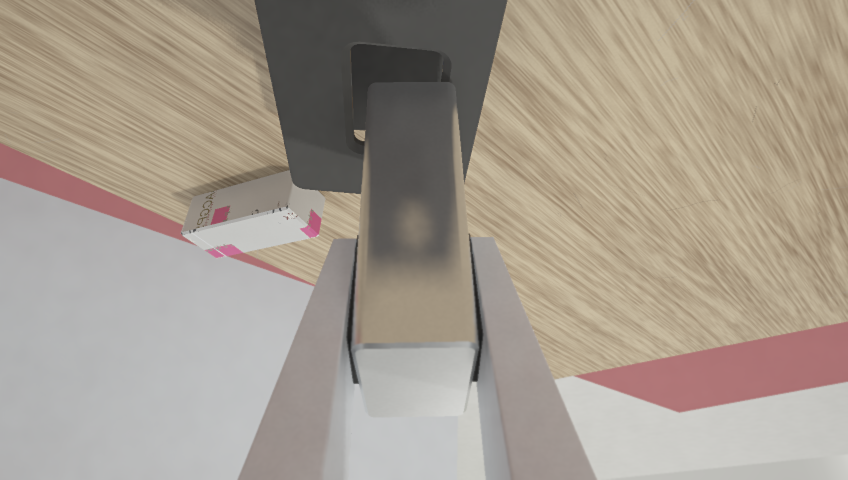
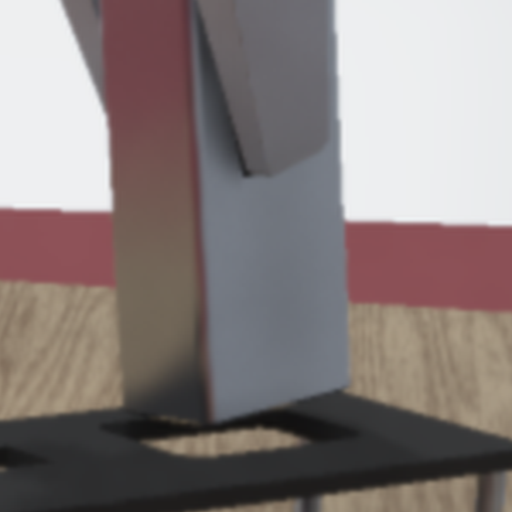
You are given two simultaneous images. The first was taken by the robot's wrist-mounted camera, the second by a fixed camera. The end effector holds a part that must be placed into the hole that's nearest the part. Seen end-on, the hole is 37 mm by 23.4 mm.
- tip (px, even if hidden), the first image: [412, 134]
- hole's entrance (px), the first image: [394, 107]
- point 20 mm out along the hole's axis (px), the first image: [388, 165]
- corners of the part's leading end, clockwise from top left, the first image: [370, 83], [452, 82], [447, 177], [378, 177]
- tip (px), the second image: [237, 400]
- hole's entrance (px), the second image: [231, 430]
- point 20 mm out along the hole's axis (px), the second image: [239, 314]
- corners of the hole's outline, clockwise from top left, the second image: [103, 426], [267, 407], [358, 434], [192, 454]
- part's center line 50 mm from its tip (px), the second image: [223, 108]
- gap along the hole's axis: 0.4 cm
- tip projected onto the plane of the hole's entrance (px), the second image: [235, 421]
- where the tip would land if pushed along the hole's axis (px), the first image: [413, 124]

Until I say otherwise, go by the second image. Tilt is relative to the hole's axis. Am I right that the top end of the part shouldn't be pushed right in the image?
No

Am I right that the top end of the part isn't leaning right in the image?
Yes

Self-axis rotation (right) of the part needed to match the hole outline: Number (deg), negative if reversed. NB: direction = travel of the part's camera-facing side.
-4

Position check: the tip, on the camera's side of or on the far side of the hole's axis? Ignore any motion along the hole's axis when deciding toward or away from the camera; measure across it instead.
far side

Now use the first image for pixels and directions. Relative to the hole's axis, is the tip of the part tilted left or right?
left

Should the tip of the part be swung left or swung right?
It should be swung right.

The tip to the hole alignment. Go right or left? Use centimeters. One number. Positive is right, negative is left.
-0.6
